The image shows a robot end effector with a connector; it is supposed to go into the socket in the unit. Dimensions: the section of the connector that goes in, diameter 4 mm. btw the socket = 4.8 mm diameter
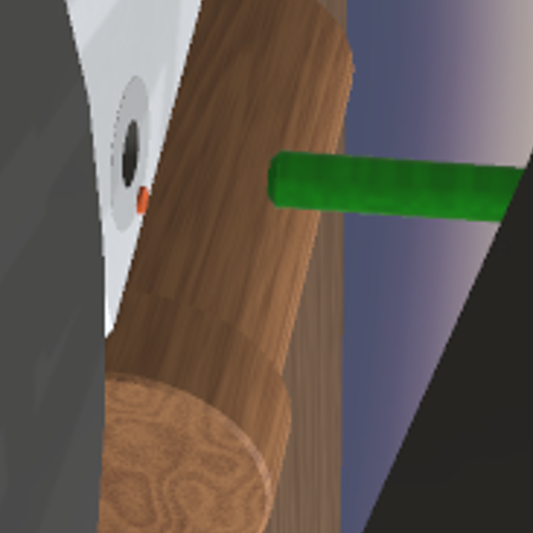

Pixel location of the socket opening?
(130, 153)

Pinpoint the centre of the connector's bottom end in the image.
(269, 178)

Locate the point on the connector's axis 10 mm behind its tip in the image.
(415, 188)

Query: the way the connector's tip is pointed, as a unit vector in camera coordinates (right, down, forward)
[-0.99, -0.07, -0.11]

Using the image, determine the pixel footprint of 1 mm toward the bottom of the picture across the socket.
14.6

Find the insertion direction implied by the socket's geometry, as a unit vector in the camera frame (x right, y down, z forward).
[-0.99, -0.09, -0.05]

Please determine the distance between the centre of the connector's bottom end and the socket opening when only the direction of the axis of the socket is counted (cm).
0.95

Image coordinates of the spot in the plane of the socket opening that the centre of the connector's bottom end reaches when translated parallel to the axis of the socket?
(130, 166)
